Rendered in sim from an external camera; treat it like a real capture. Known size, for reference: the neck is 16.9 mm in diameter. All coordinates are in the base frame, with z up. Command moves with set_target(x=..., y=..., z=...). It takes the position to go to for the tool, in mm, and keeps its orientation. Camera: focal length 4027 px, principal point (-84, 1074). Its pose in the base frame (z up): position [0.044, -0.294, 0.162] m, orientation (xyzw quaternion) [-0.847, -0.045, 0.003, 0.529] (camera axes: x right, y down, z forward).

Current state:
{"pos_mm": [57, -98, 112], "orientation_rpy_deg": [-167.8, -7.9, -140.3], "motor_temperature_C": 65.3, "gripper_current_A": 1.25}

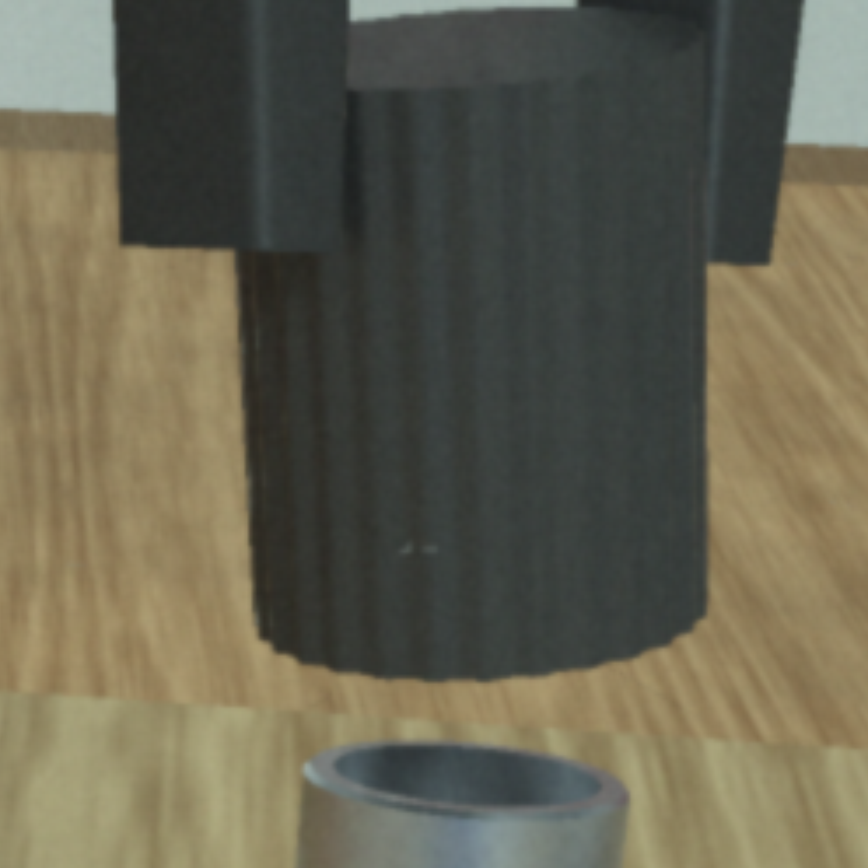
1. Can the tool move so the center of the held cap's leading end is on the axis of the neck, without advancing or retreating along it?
set_target(x=57, y=-98, z=112)
